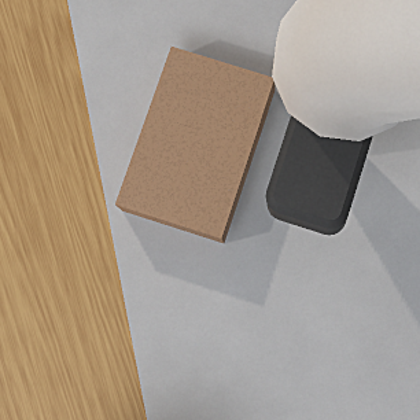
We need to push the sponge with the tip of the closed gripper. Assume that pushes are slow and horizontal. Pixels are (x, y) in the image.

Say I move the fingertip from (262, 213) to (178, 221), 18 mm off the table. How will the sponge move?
It slides, and turns clockwise by about 30° (seen from above).
